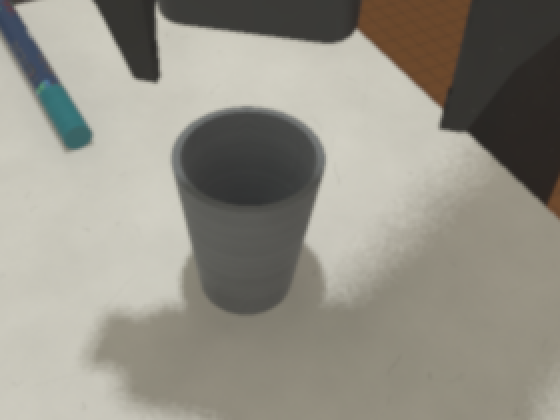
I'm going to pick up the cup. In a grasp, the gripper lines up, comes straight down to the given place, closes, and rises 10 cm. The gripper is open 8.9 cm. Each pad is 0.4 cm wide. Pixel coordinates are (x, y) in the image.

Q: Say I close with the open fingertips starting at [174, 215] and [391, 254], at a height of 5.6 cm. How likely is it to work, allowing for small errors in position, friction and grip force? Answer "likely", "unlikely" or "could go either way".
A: could go either way
